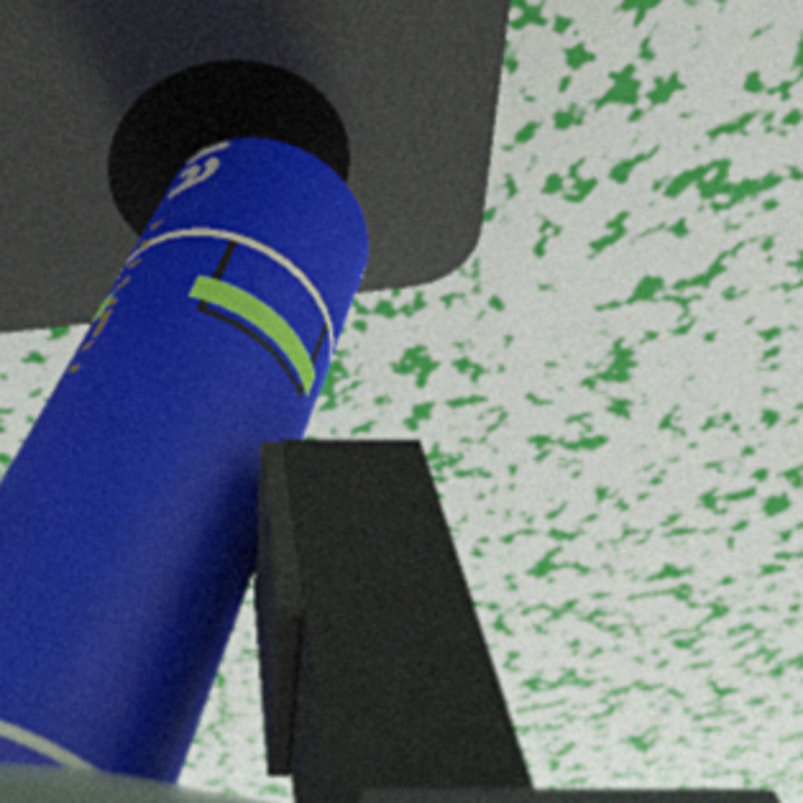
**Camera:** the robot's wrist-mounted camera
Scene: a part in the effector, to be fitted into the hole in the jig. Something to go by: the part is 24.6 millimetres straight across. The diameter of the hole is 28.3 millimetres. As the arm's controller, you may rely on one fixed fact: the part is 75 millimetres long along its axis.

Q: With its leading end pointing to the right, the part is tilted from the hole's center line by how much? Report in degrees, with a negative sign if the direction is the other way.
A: 19
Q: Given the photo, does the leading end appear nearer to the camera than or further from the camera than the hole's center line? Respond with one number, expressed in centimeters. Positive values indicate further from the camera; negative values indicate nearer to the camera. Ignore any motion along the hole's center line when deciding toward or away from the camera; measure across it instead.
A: 0.49
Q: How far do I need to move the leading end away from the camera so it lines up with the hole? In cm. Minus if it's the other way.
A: -0.49
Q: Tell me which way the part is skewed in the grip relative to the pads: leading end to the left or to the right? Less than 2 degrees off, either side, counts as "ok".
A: right
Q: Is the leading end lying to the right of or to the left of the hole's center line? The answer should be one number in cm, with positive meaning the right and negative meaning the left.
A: 0.36
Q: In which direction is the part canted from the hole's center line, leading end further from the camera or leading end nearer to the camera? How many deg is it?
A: further, 7 degrees
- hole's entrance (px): [228, 172]
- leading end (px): [264, 237]
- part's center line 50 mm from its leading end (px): [115, 557]
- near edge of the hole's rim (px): [218, 60]
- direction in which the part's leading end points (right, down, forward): [0.31, -0.76, 0.57]
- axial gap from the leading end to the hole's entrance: 0.59 cm
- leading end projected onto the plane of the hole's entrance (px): [261, 203]
